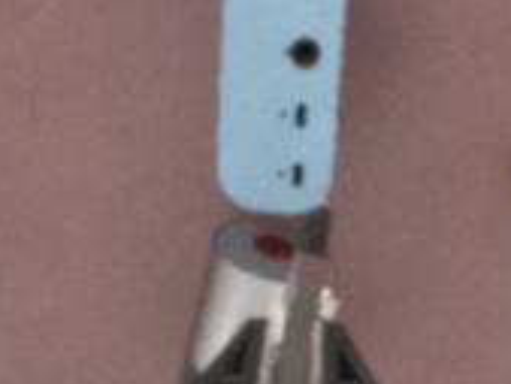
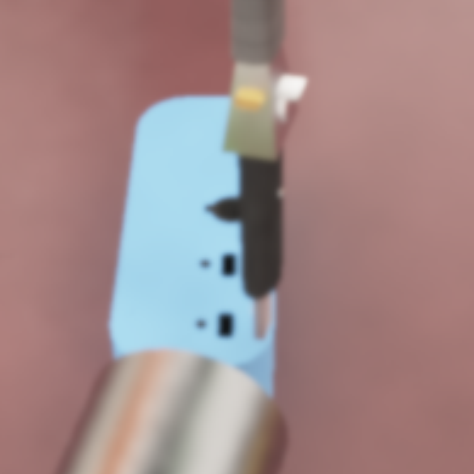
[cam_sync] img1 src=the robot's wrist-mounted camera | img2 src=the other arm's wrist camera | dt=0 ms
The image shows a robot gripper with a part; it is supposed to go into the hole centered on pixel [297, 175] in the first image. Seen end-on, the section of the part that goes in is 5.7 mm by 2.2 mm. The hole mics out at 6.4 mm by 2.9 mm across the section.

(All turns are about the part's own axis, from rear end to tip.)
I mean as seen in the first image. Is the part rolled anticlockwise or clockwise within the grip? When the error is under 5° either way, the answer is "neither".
clockwise
